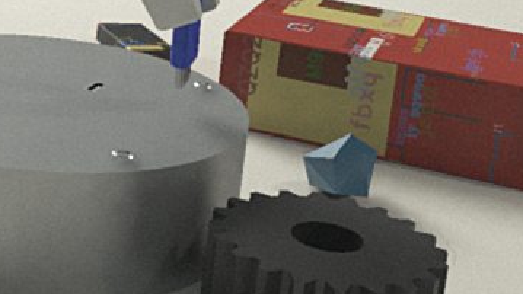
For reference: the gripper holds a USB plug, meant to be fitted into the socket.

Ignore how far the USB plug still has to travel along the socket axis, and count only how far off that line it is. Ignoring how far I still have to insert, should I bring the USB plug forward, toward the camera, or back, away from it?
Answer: I should bring it back.

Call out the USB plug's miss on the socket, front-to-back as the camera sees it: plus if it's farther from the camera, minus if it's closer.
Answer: -10.4 mm

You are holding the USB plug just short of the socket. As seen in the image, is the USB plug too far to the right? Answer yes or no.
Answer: Yes

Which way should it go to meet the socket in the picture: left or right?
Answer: Left

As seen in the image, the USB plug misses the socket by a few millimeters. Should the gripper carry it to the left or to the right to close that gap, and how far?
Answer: To the left, 24.1 mm

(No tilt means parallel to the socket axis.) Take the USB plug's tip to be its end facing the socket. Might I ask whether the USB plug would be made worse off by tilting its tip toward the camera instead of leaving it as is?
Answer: No
